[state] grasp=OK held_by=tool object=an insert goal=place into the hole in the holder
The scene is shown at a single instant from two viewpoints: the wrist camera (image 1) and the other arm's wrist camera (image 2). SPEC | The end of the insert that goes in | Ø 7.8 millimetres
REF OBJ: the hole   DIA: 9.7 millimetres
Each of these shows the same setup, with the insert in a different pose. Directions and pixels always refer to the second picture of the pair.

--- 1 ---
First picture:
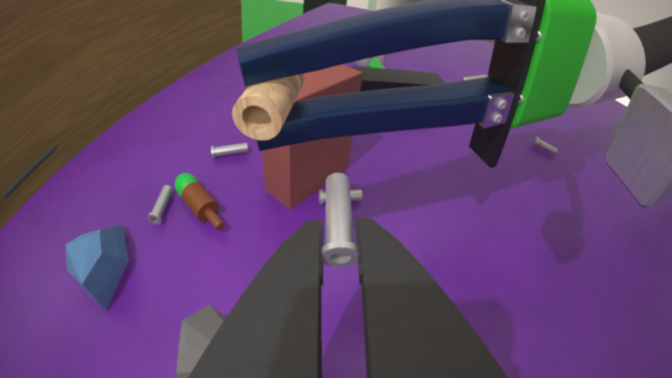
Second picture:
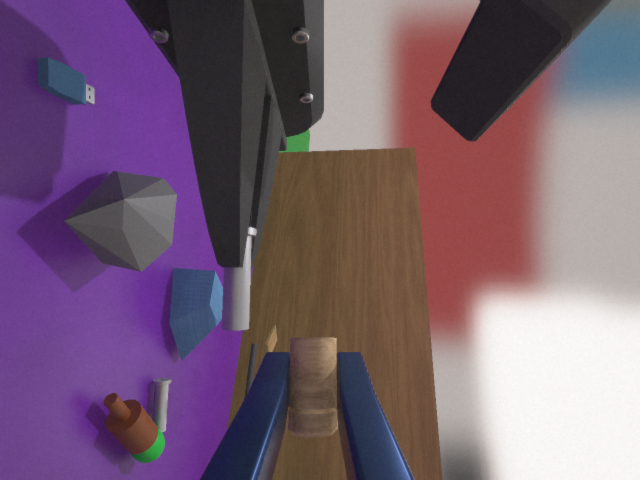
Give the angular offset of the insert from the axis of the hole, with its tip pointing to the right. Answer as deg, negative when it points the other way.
1
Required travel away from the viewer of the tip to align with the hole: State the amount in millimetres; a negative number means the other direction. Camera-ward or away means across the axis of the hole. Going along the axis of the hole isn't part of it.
21.7
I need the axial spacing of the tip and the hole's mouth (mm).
1.7

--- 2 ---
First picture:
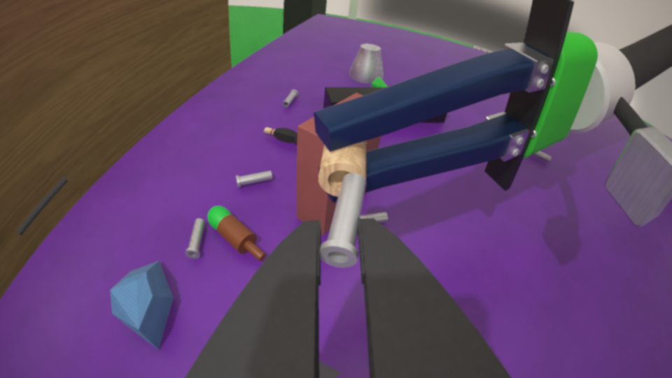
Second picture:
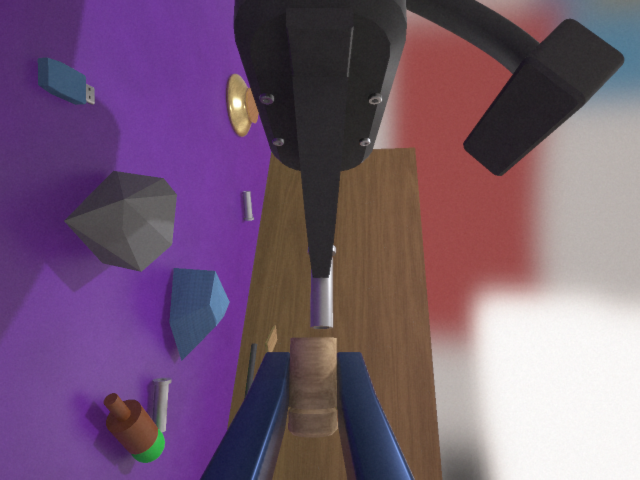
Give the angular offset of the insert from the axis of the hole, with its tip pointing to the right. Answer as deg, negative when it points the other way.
0
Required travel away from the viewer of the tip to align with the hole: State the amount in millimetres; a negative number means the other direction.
4.4
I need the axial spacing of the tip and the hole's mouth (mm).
3.3
